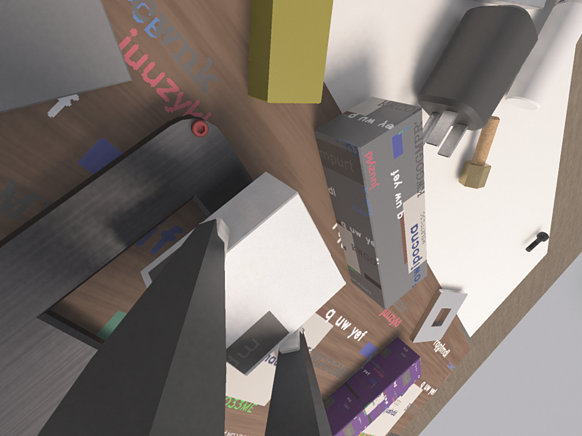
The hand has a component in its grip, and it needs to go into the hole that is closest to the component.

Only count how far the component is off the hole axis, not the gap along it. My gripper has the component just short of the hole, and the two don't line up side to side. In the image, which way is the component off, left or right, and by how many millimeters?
Right, 27 mm
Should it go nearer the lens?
No
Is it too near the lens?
Yes
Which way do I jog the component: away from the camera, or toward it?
away
